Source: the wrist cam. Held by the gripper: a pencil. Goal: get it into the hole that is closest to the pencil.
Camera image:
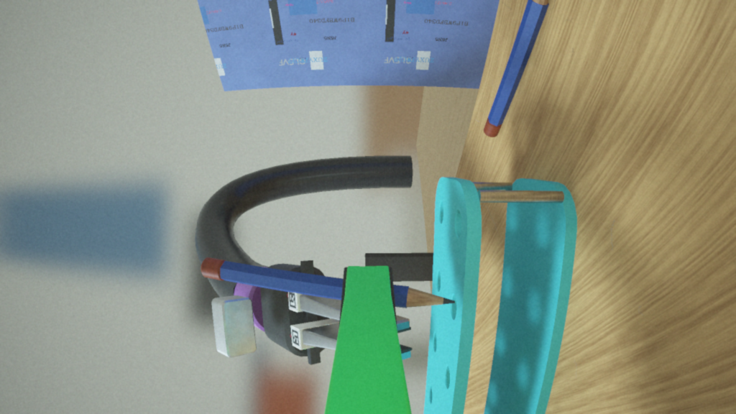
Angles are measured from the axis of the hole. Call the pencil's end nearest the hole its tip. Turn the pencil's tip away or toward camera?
away
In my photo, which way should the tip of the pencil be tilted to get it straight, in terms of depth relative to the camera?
Away from the camera
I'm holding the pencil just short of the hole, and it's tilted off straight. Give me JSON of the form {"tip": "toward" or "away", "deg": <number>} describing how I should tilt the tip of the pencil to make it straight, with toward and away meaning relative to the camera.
{"tip": "away", "deg": 10}
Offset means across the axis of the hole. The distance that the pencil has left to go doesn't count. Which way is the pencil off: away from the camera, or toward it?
toward
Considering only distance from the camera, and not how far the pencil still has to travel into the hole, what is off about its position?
It is too close to the camera
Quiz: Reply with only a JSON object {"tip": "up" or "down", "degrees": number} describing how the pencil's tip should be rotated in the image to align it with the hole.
{"tip": "up", "degrees": 7}
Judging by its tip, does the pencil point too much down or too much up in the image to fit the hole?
down
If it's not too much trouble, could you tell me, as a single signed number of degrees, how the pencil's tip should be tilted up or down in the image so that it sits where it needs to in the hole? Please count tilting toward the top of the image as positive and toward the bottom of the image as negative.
+7°
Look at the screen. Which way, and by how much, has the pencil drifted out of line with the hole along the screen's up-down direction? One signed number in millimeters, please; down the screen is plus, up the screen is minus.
-2.0 mm
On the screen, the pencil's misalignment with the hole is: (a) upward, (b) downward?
(a) upward
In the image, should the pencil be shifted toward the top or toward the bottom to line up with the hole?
Toward the bottom
